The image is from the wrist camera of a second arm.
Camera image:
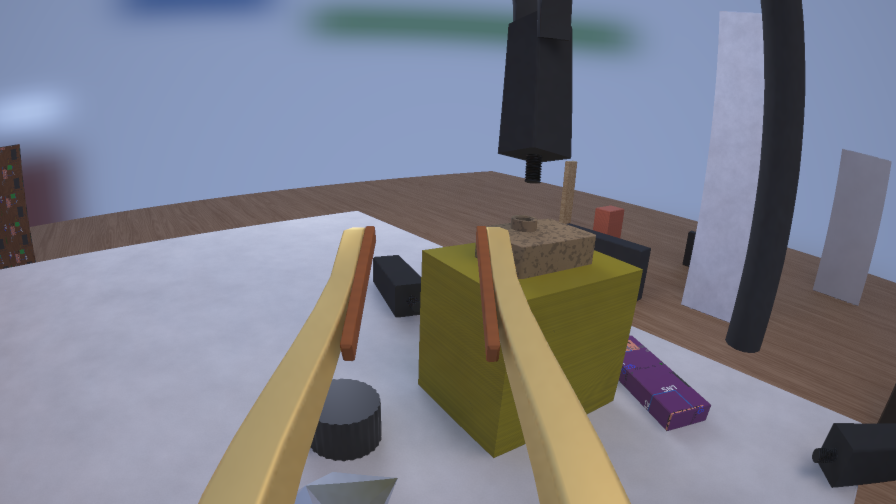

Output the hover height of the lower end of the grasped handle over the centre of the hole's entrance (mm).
24.6 mm

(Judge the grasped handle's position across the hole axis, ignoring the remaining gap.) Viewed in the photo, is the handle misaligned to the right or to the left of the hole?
Right

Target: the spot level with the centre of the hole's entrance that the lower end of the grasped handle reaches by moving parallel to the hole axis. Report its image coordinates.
[528, 223]

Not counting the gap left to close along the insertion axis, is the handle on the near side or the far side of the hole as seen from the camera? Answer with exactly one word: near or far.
near

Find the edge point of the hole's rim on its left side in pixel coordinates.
[515, 217]

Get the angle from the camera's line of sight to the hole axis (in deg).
76.6 degrees

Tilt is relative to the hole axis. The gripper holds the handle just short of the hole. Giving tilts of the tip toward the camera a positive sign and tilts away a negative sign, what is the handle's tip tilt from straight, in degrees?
+17.9°

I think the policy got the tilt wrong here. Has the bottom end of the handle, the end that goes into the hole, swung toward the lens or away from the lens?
toward

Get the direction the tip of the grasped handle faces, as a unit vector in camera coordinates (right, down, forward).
[-0.08, 1.00, 0.01]

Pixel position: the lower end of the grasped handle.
[532, 182]

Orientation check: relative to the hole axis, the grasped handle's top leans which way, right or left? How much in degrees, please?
left, 1.1 degrees

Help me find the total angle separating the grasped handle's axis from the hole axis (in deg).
17.9 degrees
